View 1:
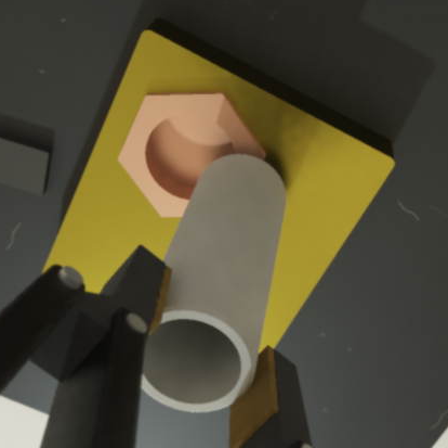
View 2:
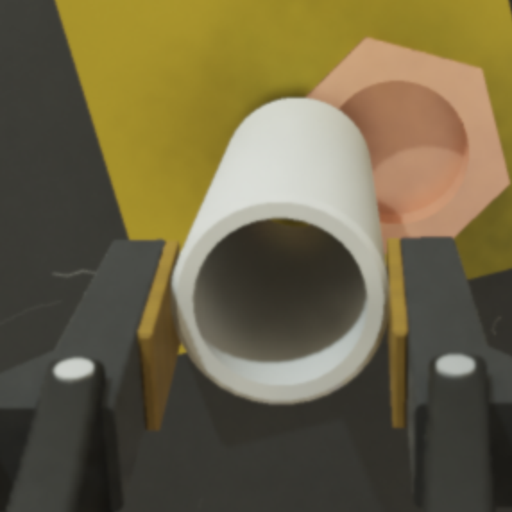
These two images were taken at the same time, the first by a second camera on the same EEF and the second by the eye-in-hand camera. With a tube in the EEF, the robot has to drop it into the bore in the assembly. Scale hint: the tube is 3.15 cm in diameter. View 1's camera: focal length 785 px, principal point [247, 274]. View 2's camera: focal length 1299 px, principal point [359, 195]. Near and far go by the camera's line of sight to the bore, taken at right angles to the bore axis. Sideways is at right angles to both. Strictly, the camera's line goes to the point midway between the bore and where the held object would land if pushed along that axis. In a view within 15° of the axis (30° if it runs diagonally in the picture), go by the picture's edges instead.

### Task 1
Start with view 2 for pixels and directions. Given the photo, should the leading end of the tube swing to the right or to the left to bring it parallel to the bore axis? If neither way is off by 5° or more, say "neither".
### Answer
neither
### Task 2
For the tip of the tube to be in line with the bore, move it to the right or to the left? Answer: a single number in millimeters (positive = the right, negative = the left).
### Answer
21
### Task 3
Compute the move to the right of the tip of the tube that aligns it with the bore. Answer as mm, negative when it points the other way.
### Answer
21
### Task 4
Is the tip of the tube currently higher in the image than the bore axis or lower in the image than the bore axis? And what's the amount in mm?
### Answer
3 mm lower
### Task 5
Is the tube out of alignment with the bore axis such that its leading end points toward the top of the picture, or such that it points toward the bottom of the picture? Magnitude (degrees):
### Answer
0.9° up
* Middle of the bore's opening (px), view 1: [190, 158]
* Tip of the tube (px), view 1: [240, 197]
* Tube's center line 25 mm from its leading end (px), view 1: [230, 229]
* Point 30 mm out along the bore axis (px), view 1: [172, 195]
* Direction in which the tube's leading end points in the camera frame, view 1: [0.12, -0.49, 0.86]
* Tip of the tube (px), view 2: [298, 170]
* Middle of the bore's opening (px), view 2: [396, 153]
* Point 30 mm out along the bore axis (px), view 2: [401, 179]
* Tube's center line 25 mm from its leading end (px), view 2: [294, 195]
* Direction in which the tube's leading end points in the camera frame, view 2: [-0.02, -0.21, 0.98]
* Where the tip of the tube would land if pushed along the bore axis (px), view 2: [299, 167]
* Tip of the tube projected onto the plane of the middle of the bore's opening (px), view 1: [242, 192]
